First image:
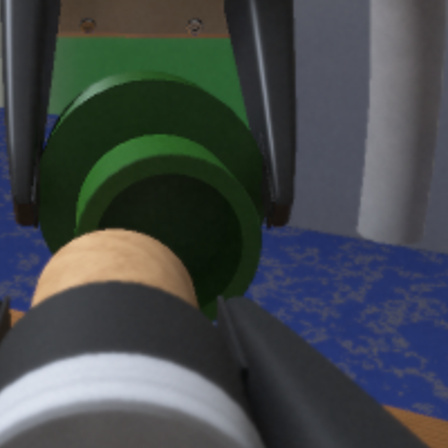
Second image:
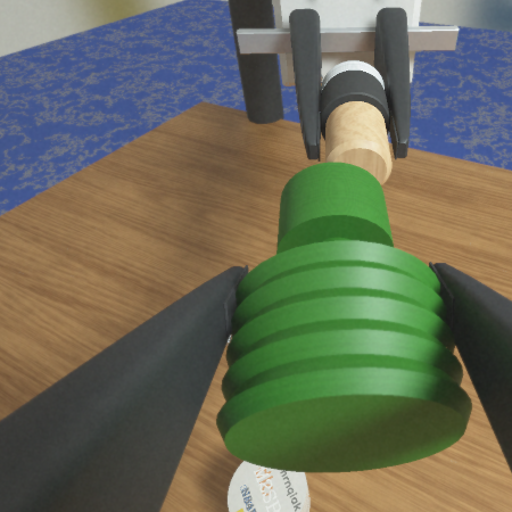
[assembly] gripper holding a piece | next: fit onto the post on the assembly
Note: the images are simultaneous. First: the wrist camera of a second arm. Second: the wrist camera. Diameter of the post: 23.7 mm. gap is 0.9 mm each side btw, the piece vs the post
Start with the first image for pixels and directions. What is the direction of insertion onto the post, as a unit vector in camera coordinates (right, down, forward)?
[0.02, 0.29, -0.96]
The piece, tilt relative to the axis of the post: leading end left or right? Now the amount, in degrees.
right, 2°
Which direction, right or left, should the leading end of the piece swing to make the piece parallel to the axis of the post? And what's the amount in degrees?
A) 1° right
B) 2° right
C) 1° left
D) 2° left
D
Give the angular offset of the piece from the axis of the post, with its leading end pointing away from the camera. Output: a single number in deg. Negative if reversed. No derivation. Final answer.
-1
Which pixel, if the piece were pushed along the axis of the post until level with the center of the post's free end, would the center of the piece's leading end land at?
[176, 285]
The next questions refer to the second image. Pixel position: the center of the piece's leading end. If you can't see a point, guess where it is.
[332, 203]
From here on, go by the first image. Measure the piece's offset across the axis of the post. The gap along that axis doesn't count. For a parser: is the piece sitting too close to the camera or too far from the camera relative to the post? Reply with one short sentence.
It is too close to the camera.
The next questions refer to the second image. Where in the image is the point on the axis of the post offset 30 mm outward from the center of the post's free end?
[363, 233]
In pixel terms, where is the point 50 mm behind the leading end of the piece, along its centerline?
[341, 352]
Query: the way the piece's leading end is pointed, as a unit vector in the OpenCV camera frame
[-0.05, -0.72, 0.69]
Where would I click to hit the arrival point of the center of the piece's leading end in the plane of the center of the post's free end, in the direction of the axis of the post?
[332, 165]
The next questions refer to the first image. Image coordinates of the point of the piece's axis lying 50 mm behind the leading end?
[148, 186]
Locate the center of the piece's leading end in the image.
[169, 246]
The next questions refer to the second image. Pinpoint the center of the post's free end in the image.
[358, 171]
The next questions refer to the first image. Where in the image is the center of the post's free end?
[115, 302]
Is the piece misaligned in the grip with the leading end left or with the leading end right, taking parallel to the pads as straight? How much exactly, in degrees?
right, 2°
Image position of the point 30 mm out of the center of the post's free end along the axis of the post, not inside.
[116, 243]
